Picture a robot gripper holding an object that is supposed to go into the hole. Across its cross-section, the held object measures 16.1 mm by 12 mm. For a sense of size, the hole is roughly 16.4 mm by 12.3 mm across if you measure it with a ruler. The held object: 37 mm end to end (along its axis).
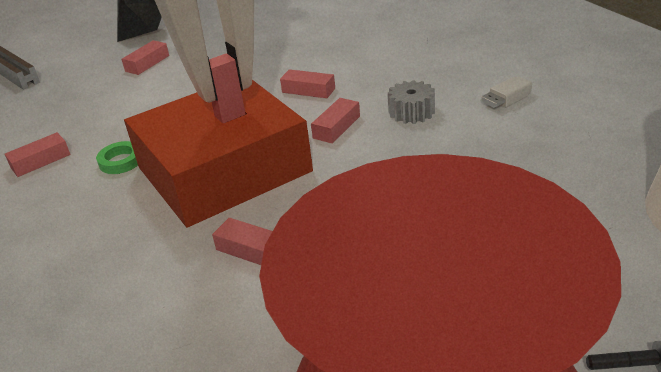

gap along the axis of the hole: 0.2 mm
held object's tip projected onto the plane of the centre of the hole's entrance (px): [230, 115]
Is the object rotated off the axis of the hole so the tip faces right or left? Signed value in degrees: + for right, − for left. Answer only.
0.0
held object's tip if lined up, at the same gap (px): [231, 114]
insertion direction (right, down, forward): [0.09, 0.80, 0.59]
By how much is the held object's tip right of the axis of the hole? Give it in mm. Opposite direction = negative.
-0.9
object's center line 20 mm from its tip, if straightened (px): [224, 86]
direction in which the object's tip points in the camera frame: [0.09, 0.80, 0.59]
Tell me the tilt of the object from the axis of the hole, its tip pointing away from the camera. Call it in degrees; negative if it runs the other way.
0.0
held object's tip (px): [230, 115]
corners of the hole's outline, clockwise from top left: [215, 115], [238, 106], [247, 113], [224, 123]
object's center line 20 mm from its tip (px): [224, 86]
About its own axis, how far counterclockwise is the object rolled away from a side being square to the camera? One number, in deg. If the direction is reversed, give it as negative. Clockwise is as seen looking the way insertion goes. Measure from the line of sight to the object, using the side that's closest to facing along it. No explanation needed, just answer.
21.0
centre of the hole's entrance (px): [231, 114]
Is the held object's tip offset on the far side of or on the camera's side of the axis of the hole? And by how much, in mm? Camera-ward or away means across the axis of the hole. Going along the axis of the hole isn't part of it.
0.6 mm to the camera's side
